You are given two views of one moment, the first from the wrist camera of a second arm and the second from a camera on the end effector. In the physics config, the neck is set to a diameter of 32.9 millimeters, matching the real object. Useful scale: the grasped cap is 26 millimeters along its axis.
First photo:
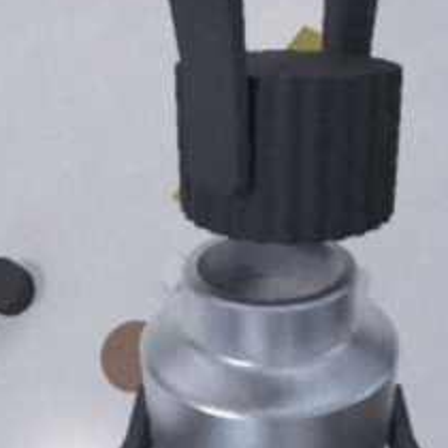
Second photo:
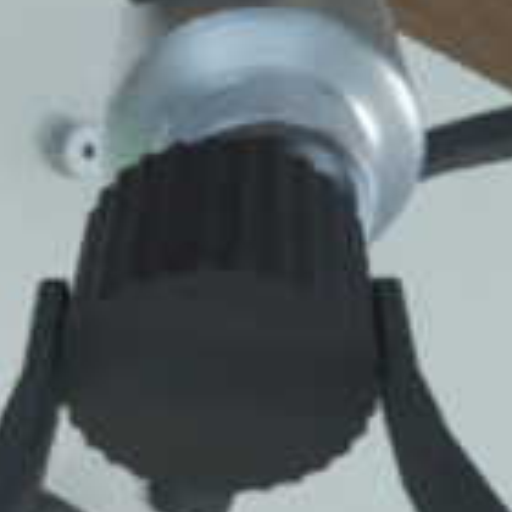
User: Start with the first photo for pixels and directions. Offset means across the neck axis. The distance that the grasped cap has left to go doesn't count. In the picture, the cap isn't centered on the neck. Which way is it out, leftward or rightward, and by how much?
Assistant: Rightward, 3.2 mm
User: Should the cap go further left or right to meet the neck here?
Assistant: left
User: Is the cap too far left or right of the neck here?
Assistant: right
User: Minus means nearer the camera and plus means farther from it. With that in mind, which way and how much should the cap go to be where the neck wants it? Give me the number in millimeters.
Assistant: -5.3 mm
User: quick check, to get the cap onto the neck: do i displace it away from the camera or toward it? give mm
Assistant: toward the camera, 5.3 mm
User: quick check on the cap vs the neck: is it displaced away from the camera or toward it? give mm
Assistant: away from the camera, 5.3 mm
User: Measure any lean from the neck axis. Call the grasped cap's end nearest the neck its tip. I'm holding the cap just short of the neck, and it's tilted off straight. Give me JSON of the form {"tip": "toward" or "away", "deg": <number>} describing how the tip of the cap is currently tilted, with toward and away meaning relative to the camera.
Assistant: {"tip": "toward", "deg": 2}
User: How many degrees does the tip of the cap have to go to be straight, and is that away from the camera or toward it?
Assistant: 2°, away from the camera
